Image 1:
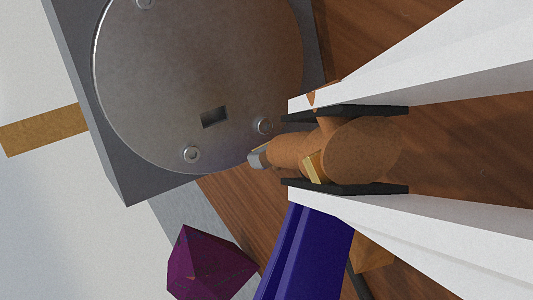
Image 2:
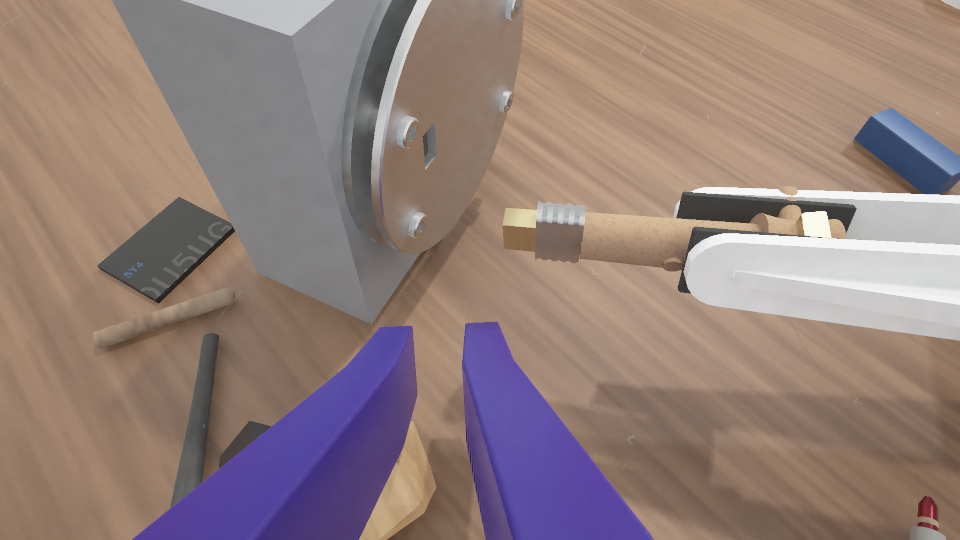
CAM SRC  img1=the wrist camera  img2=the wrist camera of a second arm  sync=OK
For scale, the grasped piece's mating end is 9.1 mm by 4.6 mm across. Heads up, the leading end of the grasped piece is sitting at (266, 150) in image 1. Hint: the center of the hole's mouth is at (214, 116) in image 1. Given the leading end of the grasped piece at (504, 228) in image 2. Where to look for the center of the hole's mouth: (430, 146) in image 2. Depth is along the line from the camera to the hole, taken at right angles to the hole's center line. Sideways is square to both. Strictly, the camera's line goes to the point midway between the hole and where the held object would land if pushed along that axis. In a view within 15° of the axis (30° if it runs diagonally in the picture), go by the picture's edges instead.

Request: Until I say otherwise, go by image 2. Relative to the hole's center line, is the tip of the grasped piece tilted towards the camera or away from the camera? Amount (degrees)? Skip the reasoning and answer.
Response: 7° towards
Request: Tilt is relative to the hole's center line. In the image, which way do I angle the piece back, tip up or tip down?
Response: Tip up
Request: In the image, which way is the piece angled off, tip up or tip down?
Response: Tip down
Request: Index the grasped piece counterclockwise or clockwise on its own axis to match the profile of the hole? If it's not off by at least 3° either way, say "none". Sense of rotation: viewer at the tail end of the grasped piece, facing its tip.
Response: clockwise
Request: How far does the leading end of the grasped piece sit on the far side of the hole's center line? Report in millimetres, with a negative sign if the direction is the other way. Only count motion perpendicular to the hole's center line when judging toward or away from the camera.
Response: -1.1
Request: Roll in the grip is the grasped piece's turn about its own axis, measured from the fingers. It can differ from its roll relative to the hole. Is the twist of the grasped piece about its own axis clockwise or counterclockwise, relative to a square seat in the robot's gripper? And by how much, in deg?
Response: 26° counterclockwise
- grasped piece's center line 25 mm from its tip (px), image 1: (294, 150)
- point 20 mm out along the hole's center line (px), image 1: (237, 128)
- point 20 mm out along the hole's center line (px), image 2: (511, 175)
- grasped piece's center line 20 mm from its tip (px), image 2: (598, 237)
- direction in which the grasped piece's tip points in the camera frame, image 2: [-0.99, -0.10, 0.14]
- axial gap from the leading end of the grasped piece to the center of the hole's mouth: 23.0 mm
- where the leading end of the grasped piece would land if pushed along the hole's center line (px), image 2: (411, 193)
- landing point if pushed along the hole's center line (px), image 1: (237, 135)
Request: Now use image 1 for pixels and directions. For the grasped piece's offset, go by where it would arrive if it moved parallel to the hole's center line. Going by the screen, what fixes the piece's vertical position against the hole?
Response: Bring it higher
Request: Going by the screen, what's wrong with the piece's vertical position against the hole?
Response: It's low
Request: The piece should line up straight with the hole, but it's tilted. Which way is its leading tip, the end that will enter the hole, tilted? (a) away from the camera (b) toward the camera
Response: a
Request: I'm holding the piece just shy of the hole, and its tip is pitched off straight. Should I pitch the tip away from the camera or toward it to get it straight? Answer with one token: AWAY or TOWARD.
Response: TOWARD
